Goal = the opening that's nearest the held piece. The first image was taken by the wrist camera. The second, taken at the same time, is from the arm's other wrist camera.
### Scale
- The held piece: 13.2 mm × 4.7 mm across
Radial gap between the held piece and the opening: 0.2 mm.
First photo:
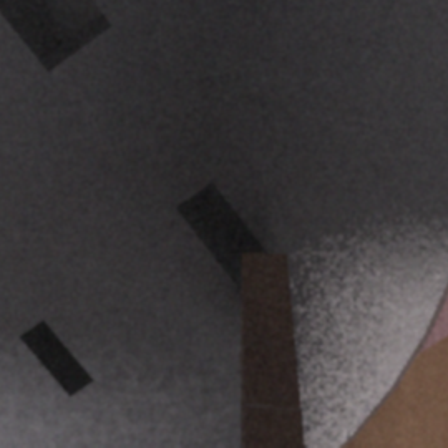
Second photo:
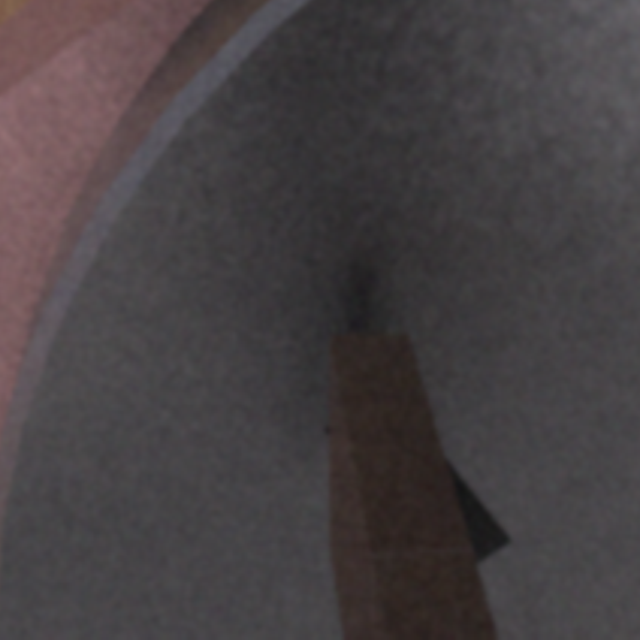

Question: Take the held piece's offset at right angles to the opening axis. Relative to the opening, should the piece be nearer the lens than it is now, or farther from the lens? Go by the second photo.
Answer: Farther

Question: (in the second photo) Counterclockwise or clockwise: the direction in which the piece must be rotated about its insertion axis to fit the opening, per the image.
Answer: counterclockwise

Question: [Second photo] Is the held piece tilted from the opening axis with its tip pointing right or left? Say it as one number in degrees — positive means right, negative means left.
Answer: -3

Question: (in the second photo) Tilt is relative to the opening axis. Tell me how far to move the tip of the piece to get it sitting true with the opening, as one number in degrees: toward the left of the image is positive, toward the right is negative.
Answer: -3°

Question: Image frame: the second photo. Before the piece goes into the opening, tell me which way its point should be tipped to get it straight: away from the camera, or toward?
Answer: Toward

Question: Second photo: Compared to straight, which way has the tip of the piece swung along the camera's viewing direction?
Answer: Away from the camera

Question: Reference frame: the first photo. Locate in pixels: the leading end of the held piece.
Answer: [262, 306]

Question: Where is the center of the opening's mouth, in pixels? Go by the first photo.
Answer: [229, 241]

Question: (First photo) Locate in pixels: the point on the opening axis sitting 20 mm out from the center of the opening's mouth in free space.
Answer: [239, 327]

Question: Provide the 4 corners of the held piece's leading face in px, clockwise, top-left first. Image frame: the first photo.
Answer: [241, 251], [286, 252], [283, 359], [239, 358]

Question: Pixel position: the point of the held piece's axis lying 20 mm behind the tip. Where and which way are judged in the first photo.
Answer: [268, 421]

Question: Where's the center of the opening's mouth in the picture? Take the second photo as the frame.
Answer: [418, 485]

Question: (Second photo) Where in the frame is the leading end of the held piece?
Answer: [367, 436]

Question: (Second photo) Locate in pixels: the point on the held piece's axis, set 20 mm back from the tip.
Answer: [404, 606]

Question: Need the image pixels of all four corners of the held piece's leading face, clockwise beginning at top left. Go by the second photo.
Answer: [328, 332], [408, 331], [405, 537], [327, 539]

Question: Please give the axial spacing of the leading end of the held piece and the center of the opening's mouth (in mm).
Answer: 4 mm

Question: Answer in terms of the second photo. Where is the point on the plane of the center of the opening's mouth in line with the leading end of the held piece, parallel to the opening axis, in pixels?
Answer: [364, 402]

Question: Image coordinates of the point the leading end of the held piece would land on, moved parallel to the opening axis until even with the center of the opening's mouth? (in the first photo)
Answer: [260, 288]

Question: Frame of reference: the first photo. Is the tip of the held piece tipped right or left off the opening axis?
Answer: right

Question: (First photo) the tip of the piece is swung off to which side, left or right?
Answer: right
